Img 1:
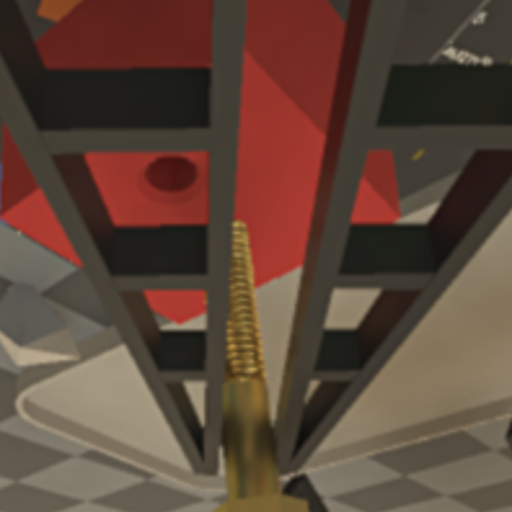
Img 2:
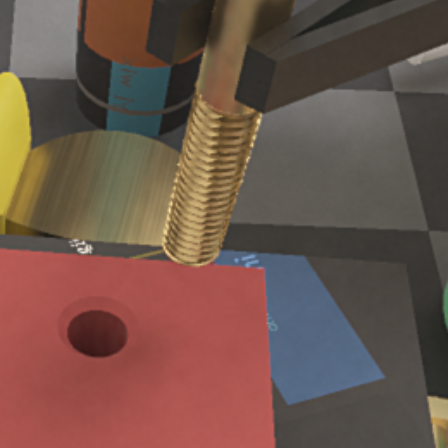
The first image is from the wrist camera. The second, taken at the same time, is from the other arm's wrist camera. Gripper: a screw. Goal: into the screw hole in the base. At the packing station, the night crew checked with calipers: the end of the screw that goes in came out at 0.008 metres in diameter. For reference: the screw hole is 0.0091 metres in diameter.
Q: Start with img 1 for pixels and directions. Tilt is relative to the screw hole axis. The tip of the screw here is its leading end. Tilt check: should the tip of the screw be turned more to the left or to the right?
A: right

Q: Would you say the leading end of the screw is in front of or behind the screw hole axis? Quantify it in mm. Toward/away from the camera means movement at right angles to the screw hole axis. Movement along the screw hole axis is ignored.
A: in front, 7.7 mm

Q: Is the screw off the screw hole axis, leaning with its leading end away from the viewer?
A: no

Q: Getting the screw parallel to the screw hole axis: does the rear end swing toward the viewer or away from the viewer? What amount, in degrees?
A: toward, 3.7 degrees
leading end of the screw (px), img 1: (222, 232)
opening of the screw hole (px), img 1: (171, 181)
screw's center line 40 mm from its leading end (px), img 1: (252, 475)
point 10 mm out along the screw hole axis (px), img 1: (173, 229)
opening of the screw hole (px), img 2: (98, 327)
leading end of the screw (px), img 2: (191, 245)
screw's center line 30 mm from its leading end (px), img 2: (238, 64)
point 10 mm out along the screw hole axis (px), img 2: (104, 280)
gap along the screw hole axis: 16.9 mm
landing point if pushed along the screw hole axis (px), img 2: (173, 326)
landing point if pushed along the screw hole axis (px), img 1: (217, 145)

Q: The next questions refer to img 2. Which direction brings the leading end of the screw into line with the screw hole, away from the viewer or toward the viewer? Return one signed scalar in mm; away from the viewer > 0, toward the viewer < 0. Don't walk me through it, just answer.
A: -2.4

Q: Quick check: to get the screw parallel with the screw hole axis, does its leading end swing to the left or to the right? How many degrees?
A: right, 1.2 degrees

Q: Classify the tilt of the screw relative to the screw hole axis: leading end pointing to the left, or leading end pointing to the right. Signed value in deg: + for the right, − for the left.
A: -1.2
